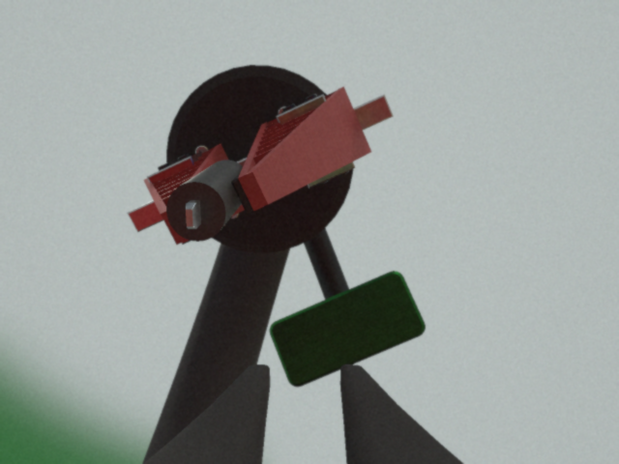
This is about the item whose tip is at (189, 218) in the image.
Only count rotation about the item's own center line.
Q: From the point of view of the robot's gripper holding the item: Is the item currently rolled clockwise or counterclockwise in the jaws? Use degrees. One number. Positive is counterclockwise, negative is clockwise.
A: 24

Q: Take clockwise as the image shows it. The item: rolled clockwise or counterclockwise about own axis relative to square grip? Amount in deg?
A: Clockwise, 24 deg

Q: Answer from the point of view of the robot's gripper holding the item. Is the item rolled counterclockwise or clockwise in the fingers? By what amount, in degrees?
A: Counterclockwise, 24 deg

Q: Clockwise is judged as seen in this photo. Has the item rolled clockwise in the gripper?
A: Yes
